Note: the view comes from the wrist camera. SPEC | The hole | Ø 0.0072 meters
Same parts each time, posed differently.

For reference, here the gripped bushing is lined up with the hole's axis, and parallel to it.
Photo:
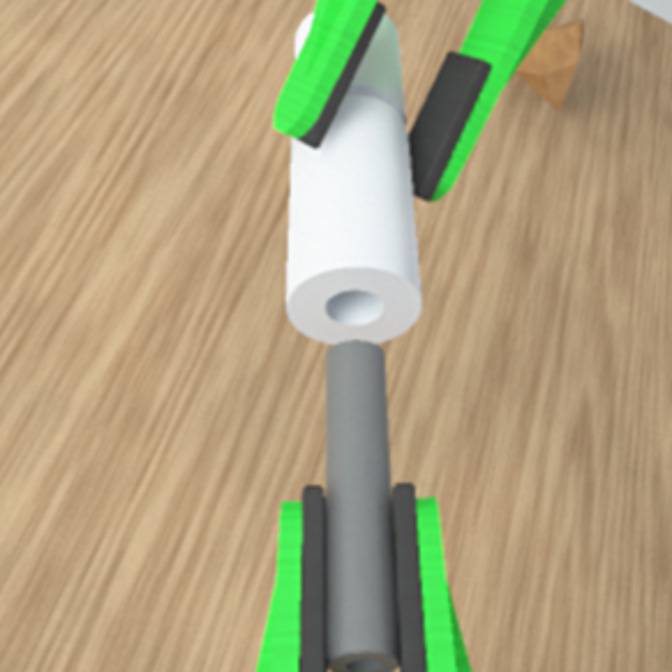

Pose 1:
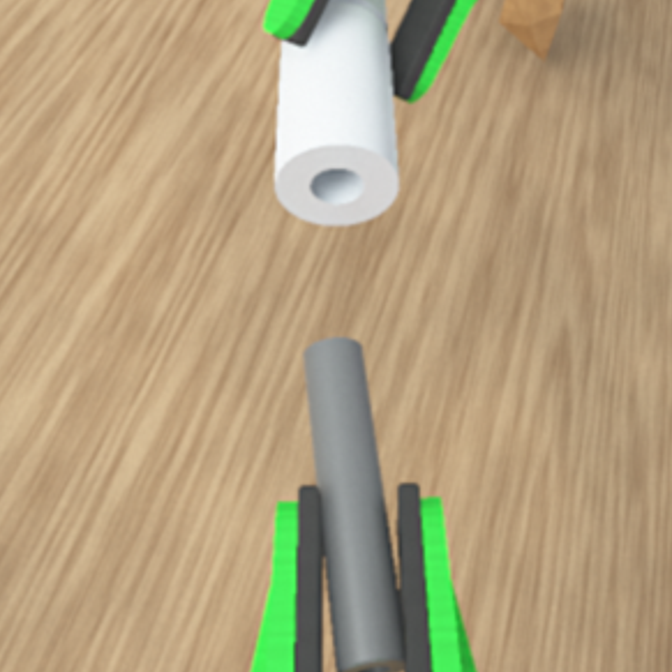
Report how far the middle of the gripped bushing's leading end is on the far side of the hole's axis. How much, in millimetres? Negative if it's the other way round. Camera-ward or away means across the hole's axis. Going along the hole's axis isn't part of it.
1.2

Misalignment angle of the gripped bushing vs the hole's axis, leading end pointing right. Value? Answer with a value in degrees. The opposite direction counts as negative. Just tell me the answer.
-7

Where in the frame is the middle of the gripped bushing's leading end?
[332, 352]
